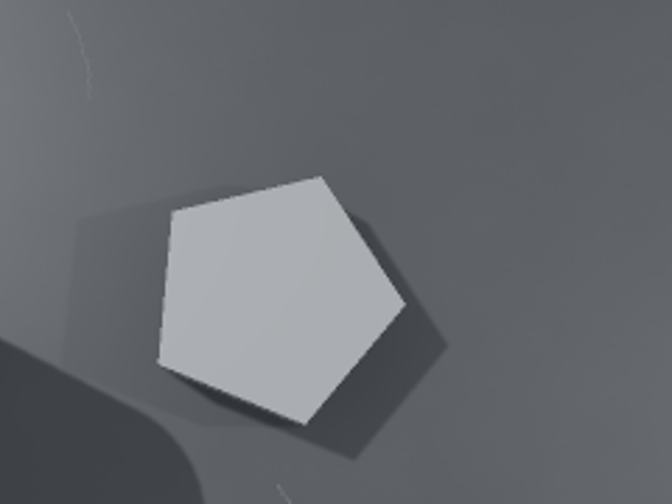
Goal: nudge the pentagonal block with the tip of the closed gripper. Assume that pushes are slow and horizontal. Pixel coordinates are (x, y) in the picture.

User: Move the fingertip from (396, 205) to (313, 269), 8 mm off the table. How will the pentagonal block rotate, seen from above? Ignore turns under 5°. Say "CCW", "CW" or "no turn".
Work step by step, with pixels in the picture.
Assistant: In the picture, it goes mostly left.
The center of mass is at (271, 299).
The push's line passes through the center of mass.
Pushing left, through the center of mass, slides it with almost no turn.
Answer: no turn
